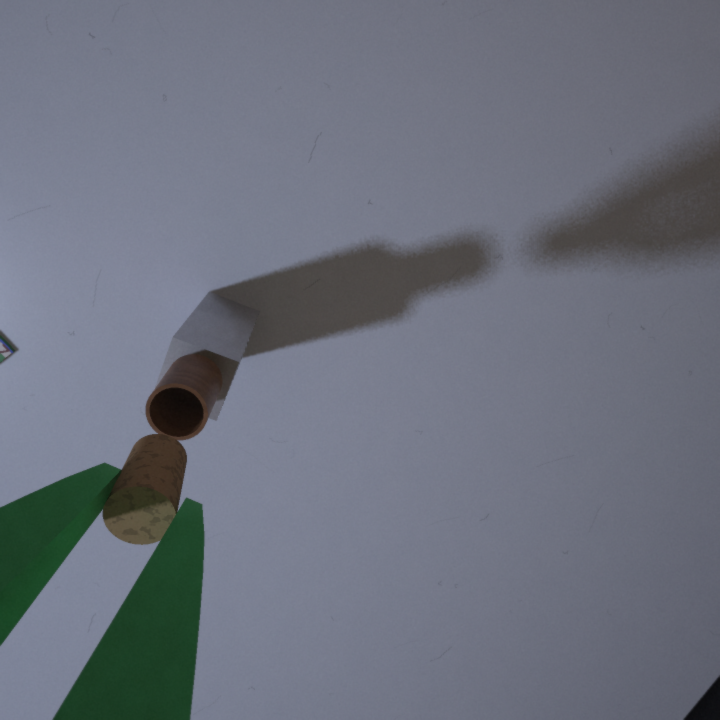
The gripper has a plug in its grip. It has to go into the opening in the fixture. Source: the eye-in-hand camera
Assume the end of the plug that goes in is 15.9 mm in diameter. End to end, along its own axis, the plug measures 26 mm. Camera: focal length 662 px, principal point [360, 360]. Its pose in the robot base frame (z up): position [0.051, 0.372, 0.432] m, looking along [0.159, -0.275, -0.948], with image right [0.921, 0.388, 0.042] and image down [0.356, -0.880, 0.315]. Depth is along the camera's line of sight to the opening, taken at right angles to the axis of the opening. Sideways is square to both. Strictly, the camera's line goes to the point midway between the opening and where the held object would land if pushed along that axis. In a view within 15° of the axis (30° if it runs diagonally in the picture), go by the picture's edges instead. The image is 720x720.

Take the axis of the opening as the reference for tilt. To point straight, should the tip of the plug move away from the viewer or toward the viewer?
away

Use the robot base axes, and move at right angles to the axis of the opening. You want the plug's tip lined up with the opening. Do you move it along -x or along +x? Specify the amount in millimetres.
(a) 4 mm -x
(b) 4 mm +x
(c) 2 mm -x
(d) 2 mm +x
c

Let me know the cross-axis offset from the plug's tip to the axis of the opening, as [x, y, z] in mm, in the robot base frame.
[-1.5, 2.2, 0.0]

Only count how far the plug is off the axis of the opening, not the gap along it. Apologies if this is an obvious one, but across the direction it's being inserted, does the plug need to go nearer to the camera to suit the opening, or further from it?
nearer

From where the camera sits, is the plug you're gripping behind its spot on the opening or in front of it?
Behind

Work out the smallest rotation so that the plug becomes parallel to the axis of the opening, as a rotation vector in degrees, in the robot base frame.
[-4, -5, 0]

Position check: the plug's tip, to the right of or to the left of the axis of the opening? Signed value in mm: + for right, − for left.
2

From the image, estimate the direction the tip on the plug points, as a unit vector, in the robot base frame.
[-0.09, 0.07, -0.99]

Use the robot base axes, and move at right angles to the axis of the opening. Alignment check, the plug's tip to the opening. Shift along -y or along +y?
+y

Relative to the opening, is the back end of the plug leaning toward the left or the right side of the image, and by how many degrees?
Toward the right side, 5.5 degrees
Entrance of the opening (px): [176, 412]
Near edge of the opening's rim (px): [188, 390]
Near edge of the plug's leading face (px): [170, 436]
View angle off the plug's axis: 33.5°
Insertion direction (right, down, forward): [-0.04, -0.32, 0.95]
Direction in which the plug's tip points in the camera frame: [-0.10, -0.40, 0.91]
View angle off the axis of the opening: 26.1°
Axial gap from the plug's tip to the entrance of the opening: 25 mm
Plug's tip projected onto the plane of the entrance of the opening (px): [179, 420]
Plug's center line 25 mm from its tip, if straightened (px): [133, 505]
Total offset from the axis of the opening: 3 mm
